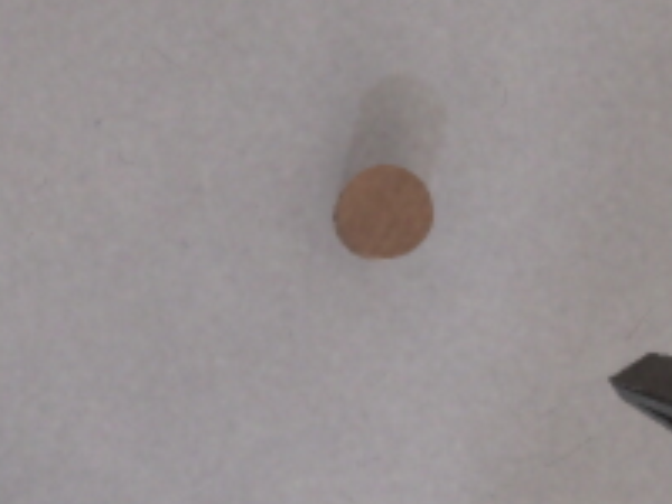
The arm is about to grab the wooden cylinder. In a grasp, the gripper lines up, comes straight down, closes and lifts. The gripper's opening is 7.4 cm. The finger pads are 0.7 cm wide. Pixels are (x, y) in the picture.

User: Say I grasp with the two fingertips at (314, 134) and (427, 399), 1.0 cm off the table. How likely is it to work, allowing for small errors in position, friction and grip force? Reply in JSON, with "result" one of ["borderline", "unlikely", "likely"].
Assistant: {"result": "borderline"}
